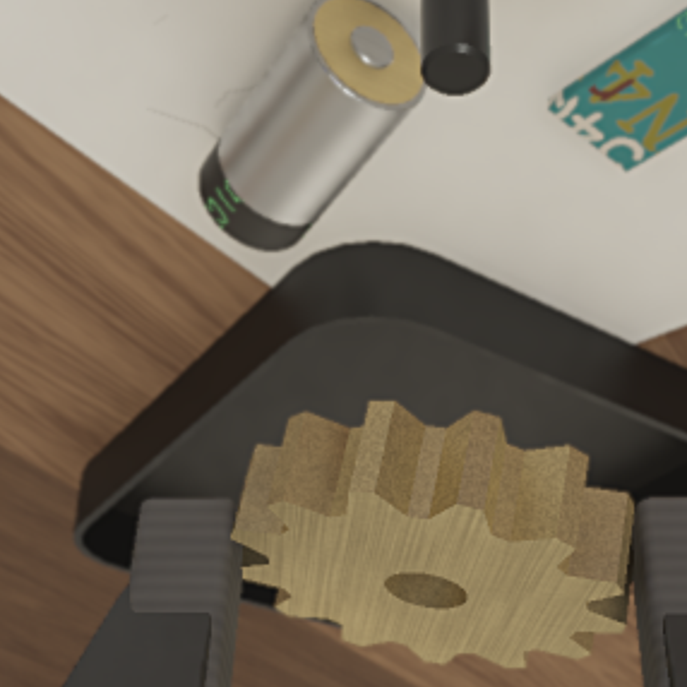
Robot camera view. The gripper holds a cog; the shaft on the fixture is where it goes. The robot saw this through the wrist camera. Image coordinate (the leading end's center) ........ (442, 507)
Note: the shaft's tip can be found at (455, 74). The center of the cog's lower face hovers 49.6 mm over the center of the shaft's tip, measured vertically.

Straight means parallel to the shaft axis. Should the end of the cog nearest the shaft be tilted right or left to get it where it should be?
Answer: left
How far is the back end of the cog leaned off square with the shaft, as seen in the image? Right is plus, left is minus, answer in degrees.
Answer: -10°
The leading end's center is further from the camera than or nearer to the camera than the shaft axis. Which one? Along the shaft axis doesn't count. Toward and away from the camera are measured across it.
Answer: Further
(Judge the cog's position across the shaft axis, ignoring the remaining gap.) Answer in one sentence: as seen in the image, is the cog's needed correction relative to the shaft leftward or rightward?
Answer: Its needed correction is rightward.
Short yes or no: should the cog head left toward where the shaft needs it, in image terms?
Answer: No
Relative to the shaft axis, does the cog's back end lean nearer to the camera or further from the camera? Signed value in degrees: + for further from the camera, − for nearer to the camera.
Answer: -1
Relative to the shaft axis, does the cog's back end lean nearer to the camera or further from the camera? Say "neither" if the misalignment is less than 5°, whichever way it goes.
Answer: neither
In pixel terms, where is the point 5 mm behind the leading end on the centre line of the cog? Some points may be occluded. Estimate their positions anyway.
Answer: (433, 551)
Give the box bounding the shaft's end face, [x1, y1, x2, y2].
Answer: [425, 52, 485, 96]
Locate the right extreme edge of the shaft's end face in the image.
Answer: (485, 74)
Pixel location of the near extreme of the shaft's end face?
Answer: (455, 52)
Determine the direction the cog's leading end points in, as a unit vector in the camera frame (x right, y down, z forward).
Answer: [0.18, -0.88, 0.43]
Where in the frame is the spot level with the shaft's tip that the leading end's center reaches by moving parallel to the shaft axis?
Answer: (441, 126)
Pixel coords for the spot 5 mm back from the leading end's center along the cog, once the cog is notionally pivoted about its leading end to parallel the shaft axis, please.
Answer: (442, 552)
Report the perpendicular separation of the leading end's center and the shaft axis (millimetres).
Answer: 8.3 mm
